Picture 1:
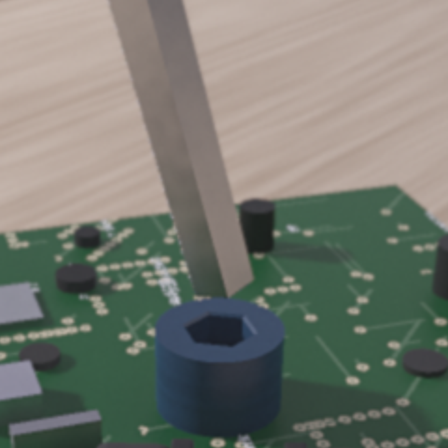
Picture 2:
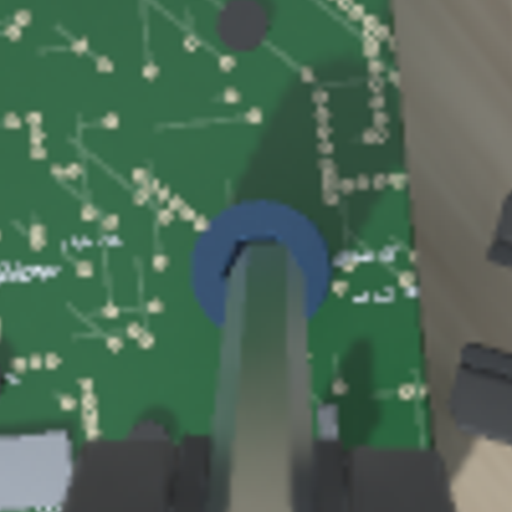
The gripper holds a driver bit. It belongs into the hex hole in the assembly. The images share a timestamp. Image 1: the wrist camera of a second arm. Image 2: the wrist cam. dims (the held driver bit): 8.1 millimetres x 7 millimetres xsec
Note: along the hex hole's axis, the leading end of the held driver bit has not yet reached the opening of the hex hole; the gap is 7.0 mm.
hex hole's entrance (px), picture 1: (219, 328)
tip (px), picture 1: (222, 282)
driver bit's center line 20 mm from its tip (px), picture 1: (180, 130)
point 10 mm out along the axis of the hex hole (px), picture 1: (221, 254)
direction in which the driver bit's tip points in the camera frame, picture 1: [0.22, 0.74, 0.64]
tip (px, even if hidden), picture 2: (266, 272)
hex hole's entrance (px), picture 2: (259, 270)
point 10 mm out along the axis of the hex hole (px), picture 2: (252, 271)
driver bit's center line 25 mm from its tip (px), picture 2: (264, 343)
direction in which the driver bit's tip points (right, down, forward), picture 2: [0.02, -0.35, 0.94]
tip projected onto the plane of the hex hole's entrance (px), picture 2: (271, 271)
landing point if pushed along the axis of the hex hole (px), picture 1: (221, 334)
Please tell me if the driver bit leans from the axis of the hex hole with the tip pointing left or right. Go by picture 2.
left
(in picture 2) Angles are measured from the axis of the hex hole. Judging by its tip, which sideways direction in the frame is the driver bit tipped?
Left
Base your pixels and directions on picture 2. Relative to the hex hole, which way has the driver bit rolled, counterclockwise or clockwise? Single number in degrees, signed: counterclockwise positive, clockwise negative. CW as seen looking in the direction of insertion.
-8
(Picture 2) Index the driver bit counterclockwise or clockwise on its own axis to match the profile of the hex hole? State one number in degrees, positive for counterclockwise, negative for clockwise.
8
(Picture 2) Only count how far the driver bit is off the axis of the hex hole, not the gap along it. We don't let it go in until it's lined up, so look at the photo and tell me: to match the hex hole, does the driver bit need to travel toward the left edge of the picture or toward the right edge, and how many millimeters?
Toward the left edge, 1.3 mm
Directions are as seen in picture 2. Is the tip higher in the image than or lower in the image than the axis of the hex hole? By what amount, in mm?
0.1 mm lower
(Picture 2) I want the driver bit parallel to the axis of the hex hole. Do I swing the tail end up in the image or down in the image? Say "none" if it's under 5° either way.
up
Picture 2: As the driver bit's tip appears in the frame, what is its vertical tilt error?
Tip tilted up
